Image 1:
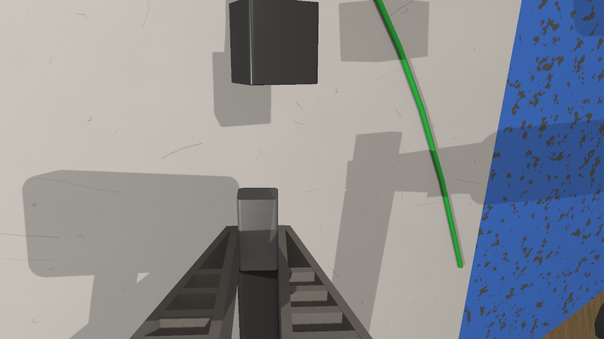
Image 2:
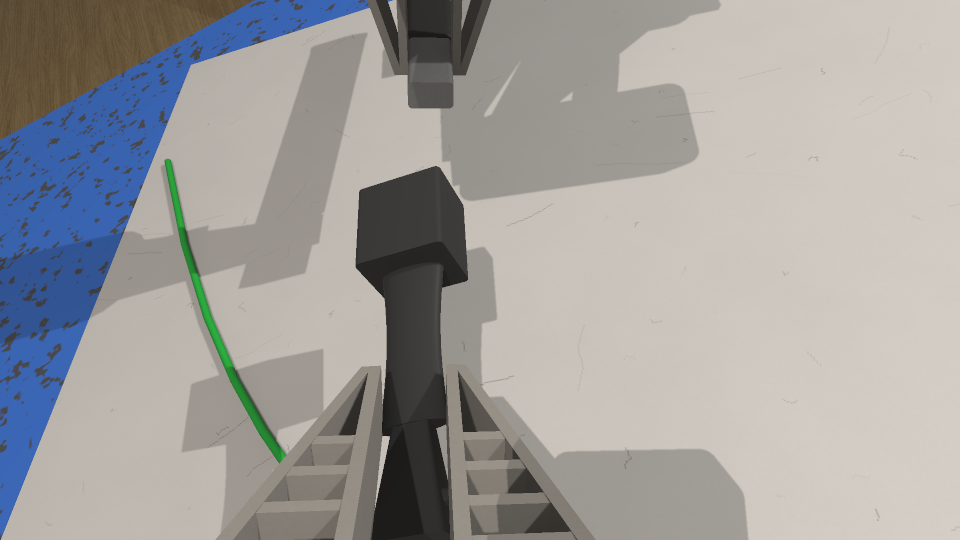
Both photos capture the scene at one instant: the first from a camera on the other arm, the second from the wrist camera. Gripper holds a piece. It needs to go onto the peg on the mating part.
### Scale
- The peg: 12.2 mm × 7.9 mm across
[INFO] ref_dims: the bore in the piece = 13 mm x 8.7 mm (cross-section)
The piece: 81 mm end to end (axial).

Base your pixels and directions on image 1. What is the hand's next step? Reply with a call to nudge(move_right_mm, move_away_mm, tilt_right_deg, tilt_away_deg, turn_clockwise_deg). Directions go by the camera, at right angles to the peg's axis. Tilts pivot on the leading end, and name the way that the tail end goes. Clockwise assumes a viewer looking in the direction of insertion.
nudge(-5.1, -9.8, 0, -10, 23)

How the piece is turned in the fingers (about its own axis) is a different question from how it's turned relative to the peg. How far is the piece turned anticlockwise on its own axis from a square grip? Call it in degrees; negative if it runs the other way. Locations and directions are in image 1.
23.3
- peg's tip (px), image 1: (257, 193)
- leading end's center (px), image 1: (273, 83)
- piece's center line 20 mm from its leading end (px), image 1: (273, 11)
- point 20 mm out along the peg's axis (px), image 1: (256, 130)
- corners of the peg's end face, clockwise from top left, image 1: (238, 187), (277, 187), (278, 199), (236, 199)
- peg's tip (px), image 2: (430, 95)
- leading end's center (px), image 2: (412, 198)
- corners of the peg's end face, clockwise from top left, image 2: (407, 82), (453, 82), (453, 108), (408, 108)
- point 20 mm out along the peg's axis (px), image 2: (431, 138)
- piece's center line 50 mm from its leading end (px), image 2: (413, 385)
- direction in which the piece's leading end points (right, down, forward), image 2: [-0.06, -0.81, 0.58]
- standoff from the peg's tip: 31.2 mm
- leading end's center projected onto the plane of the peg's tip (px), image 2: (413, 127)
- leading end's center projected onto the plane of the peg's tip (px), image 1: (273, 179)

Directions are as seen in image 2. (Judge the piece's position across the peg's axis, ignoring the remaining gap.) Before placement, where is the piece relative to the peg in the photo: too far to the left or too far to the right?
It's too far to the left.

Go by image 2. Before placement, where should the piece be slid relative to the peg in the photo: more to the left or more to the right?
It should be slid more to the right.
